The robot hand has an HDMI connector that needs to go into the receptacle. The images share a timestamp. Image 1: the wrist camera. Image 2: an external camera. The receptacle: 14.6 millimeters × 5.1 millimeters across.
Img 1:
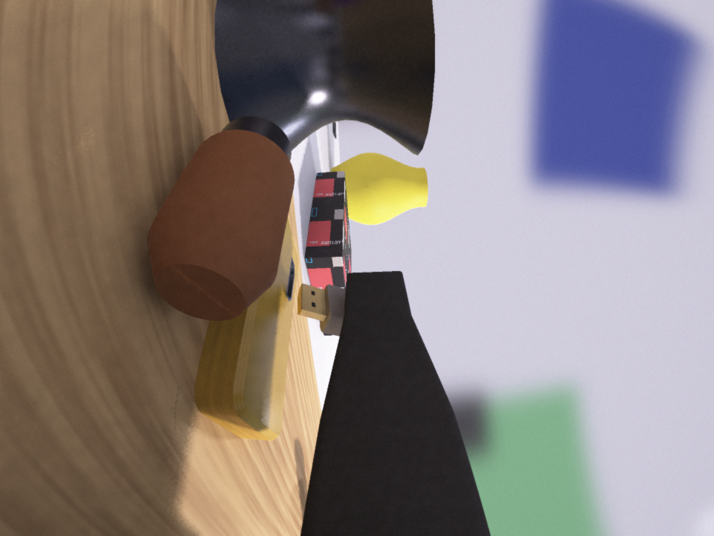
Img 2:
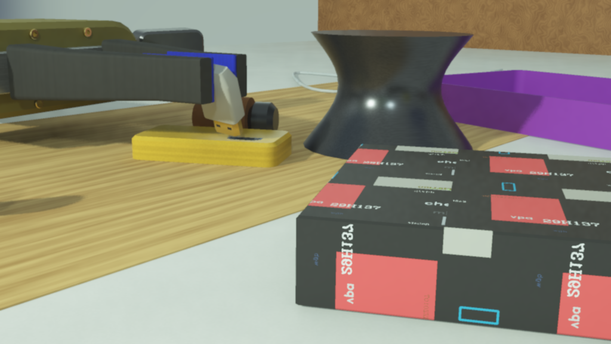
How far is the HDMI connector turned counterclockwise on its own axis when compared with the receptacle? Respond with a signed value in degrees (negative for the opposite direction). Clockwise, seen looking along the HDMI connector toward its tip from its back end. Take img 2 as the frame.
-17
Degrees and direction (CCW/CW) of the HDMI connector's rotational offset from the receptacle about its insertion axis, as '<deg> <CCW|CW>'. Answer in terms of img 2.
17 CW
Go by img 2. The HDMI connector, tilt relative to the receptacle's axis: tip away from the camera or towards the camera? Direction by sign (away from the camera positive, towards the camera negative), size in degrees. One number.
27
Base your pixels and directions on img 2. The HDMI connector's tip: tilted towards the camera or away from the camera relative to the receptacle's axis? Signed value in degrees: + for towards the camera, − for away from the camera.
-27
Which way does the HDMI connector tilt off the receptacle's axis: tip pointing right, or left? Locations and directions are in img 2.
right
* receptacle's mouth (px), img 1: (291,280)
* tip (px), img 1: (299,300)
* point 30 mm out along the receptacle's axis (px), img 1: (376,277)
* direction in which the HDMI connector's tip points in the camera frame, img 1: [-0.90, -0.29, -0.34]
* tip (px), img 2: (228,131)
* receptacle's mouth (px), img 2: (244,138)
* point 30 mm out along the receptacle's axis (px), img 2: (243,73)
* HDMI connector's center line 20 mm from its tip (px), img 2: (220,96)
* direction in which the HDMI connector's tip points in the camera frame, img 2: [0.11, 0.74, 0.66]
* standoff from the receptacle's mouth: 3.3 mm
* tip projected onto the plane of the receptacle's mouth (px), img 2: (228,138)
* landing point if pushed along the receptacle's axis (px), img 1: (290,300)
